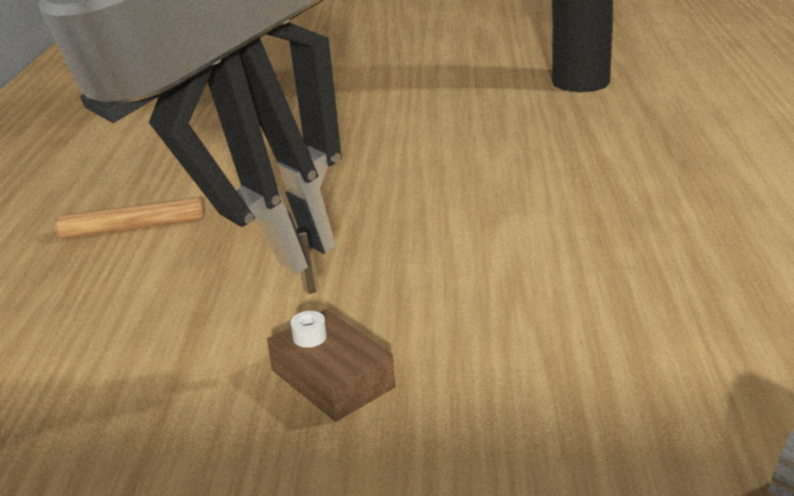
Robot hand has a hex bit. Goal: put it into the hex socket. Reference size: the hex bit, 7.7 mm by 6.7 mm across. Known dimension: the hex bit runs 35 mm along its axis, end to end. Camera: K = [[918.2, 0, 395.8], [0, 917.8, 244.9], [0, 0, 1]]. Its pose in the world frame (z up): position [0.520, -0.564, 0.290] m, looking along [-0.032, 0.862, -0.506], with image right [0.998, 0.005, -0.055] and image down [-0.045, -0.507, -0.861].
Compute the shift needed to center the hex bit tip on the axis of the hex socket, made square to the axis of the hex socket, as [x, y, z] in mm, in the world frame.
[-3.6, -0.9, 0.0]
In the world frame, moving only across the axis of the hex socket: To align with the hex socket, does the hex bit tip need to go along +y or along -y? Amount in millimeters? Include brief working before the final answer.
Move right ≈ -3.7 mm, along [0.99, 0.15, 0.00]
Move farther from the camera ≈ -0.4 mm, along [-0.15, 0.99, 0.00]
y: -3.7 × 0.15 + -0.4 × 0.99 = -1.0 mm
Answer: 1.0 mm -y
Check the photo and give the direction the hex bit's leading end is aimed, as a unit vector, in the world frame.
[0.03, 0.03, -1.00]
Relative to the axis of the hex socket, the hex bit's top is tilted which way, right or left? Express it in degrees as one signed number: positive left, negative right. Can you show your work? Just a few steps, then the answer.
Leading end at [311, 290]
30 mm back along its center line: [303, 238]
If it were straight, that would be at [304, 237]
The difference has a component of 2.1 px left
At about 2.12 px/mm, that's 2.1 / 2.12 = 1.0 mm
Its top leans asin(1.0 / 30) = 2° that way, so its leading end points right
Answer: +2
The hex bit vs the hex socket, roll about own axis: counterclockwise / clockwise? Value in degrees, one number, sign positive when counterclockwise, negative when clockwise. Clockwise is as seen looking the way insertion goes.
+1
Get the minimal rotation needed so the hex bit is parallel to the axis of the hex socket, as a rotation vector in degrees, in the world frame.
[-2, 2, 0]
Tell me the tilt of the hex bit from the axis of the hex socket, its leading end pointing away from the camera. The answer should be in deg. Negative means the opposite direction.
+1
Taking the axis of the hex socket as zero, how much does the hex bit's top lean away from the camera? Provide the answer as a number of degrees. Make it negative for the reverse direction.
-1
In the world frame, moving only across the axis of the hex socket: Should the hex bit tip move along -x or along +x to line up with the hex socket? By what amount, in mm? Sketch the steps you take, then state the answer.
Move right ≈ -3.7 mm, along [0.99, 0.15, 0.00]
Move farther from the camera ≈ -0.4 mm, along [-0.15, 0.99, 0.00]
x: -3.7 × 0.99 + -0.4 × -0.15 = -3.6 mm
Answer: 3.6 mm -x
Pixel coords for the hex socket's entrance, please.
[307, 320]
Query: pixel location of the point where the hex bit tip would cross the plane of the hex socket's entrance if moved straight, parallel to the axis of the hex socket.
[314, 319]
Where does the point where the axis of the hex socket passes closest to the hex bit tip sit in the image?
[303, 291]
